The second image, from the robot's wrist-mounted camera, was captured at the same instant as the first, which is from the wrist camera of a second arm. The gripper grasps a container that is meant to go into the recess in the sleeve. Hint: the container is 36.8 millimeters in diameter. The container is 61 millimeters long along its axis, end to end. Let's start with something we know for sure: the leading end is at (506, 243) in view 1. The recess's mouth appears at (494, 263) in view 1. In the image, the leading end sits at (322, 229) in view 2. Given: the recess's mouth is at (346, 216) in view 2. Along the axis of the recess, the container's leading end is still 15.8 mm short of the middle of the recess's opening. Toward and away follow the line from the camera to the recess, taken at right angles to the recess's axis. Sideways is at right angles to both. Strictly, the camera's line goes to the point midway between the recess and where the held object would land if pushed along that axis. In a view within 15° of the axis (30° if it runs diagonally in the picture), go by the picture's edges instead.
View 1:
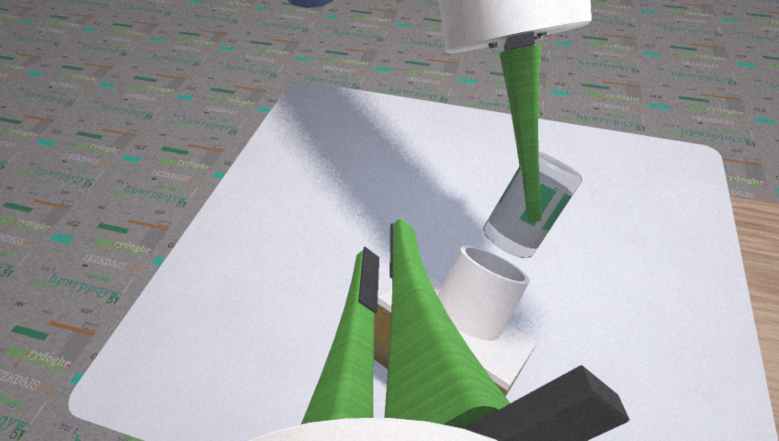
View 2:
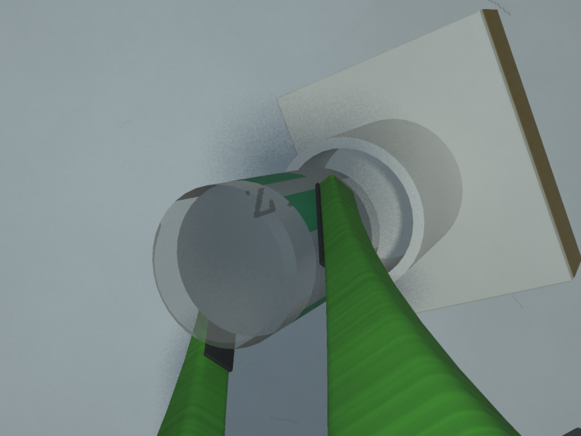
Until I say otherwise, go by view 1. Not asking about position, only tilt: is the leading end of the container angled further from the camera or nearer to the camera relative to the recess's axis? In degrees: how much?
Further, 6°
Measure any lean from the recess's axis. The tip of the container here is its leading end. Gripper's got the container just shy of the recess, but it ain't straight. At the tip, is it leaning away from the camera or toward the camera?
Away
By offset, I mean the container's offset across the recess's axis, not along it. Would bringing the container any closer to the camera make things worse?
No
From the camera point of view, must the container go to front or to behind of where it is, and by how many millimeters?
To front, 1 mm
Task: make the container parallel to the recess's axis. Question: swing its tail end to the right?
No
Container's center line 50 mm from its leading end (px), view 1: (547, 177)
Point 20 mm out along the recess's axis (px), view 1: (508, 237)
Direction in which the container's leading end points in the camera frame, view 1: [-0.41, 0.82, 0.39]
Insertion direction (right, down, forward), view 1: [-0.38, 0.88, 0.27]
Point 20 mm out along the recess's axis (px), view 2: (319, 233)
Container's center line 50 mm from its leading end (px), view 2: (239, 260)
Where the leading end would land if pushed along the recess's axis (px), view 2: (343, 216)
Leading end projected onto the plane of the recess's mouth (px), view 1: (495, 263)
